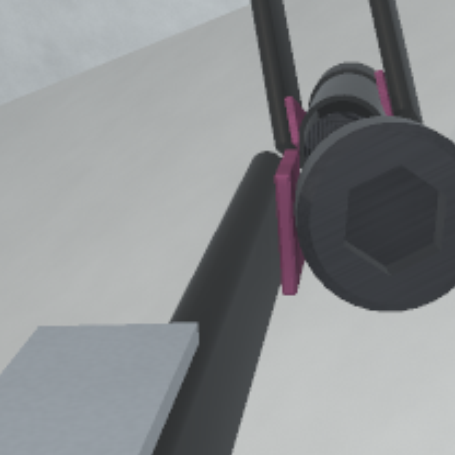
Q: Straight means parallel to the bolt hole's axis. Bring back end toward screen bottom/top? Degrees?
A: Toward screen bottom, 3°

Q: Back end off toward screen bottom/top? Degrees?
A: Toward screen top, 3°

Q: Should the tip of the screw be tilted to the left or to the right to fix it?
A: The tip should be tilted to the right.

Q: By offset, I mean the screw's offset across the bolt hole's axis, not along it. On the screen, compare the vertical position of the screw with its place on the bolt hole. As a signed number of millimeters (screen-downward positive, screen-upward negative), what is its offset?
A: +1.4 mm

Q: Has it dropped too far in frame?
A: Yes
